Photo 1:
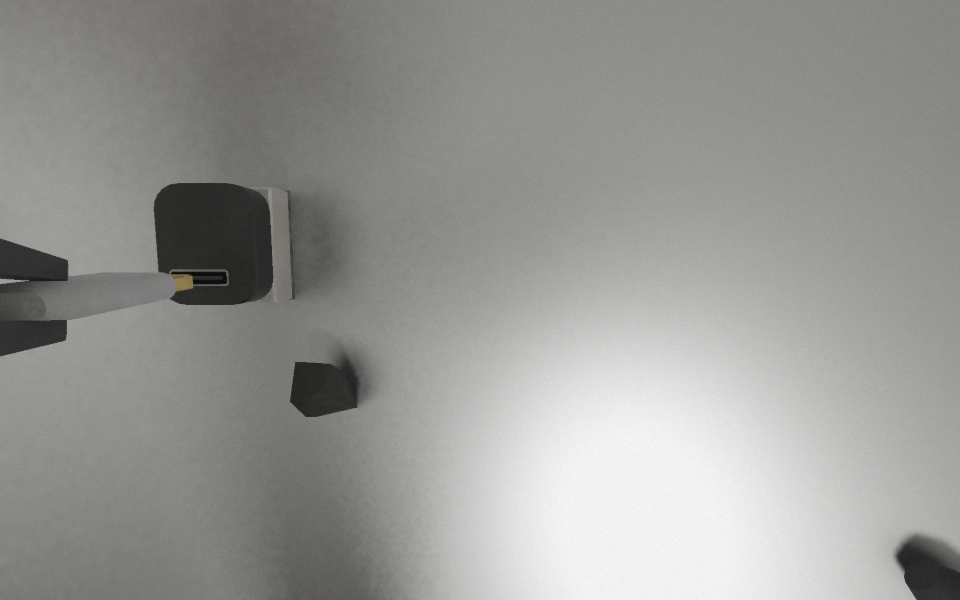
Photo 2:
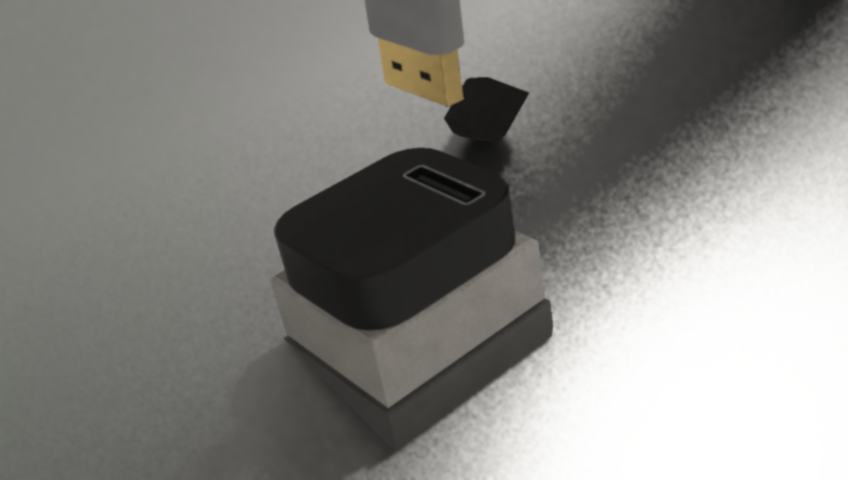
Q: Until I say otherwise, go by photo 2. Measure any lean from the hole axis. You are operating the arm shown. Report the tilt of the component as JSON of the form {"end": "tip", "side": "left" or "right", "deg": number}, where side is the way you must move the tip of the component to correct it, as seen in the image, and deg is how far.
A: {"end": "tip", "side": "right", "deg": 2}
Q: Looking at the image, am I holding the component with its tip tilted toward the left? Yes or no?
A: Yes
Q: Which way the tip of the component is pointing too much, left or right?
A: It points too much to the left.
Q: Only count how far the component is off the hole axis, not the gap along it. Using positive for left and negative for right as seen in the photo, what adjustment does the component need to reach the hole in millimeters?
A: -0.6 mm
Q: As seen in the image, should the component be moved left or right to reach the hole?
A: Right
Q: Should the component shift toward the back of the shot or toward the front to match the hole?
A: Toward the front
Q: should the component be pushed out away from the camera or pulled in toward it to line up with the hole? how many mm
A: pulled in toward the camera, 0.8 mm
